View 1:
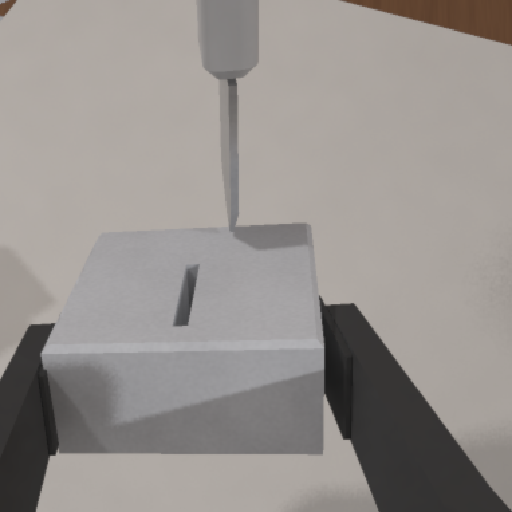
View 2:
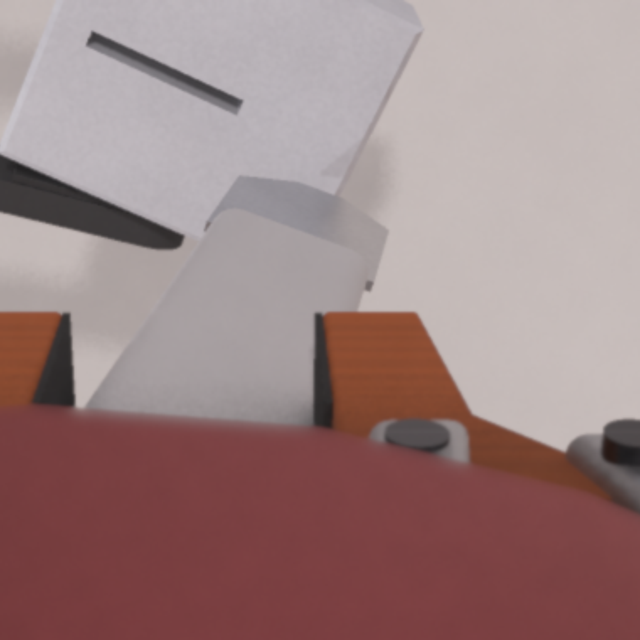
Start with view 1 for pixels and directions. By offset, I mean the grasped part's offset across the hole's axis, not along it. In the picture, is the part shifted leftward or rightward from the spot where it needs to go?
It's shifted rightward.

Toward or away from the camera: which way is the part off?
Away from the camera

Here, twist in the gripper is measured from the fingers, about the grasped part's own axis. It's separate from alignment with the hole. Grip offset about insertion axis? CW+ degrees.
+18.0°

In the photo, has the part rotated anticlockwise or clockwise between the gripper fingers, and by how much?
It has rotated 18.0° clockwise between the fingers.

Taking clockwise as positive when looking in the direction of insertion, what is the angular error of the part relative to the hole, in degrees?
-7.0°

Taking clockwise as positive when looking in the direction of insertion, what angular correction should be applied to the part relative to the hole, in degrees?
7.0°

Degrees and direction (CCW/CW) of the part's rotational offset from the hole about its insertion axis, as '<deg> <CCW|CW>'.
7.0 CCW

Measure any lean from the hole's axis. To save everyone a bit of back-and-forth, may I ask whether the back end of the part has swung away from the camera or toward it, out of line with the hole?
Toward
